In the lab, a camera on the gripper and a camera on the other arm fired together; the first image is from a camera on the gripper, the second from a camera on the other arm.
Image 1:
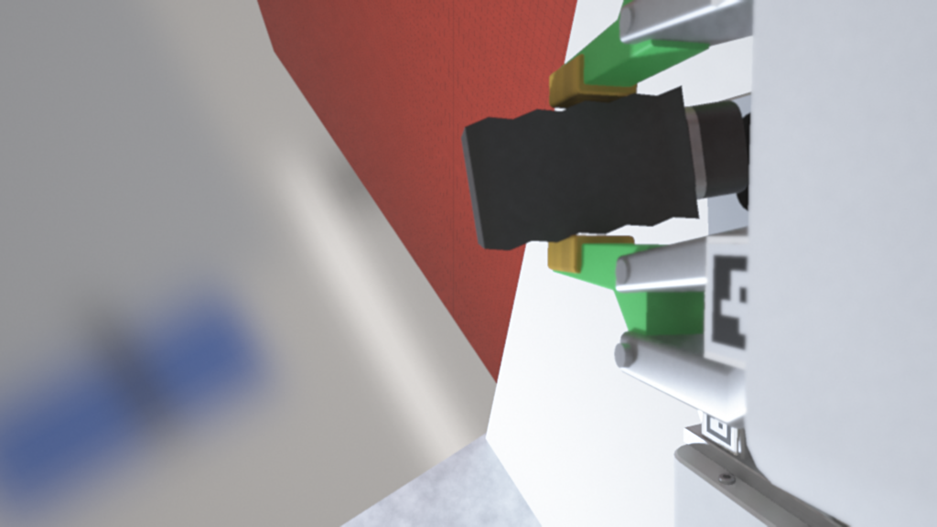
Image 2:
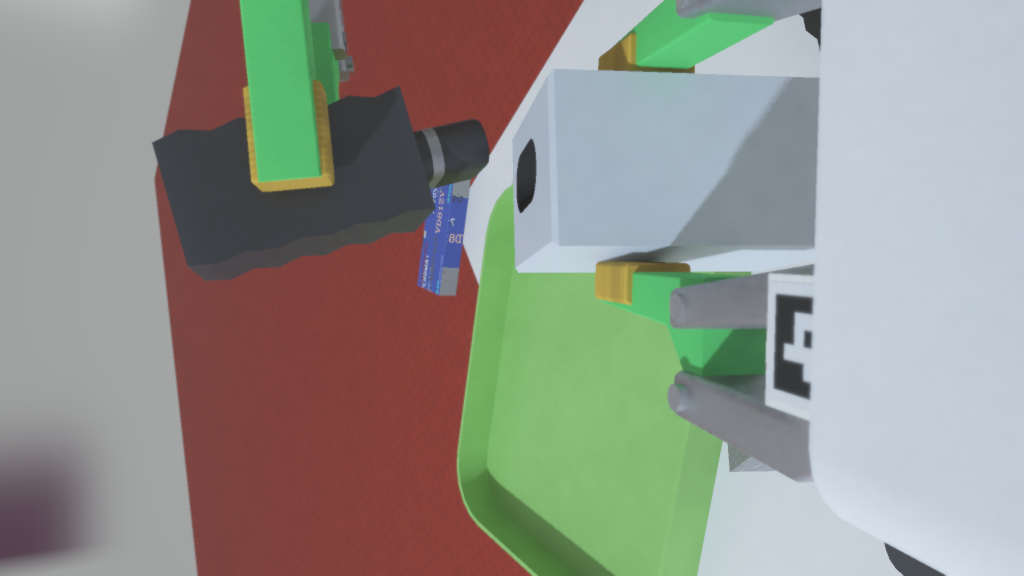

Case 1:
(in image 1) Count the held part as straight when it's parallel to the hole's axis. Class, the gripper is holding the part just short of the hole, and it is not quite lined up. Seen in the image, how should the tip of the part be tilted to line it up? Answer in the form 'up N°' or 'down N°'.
down 8°
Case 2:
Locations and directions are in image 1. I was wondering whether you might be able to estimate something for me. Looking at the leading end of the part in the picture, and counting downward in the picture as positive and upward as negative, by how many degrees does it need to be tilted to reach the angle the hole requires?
+8°
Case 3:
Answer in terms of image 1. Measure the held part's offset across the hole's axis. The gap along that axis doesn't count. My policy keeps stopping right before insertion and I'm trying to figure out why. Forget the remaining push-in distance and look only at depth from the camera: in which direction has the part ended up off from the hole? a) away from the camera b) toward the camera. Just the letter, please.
b
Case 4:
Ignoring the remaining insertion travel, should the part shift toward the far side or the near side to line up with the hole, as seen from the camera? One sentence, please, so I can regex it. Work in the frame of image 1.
It should shift toward the far side.
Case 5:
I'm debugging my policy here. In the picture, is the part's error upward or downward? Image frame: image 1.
Upward
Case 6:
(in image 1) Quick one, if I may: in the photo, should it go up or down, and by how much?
Down, 4.0 mm
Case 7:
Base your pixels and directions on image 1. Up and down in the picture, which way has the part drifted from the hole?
Up
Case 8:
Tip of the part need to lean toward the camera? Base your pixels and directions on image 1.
No
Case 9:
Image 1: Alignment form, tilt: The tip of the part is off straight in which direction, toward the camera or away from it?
The tip is off straight by 15° toward the camera.
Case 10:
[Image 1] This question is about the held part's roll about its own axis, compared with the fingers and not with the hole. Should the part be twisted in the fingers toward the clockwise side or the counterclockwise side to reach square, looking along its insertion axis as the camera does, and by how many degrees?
the counterclockwise side, 3 degrees
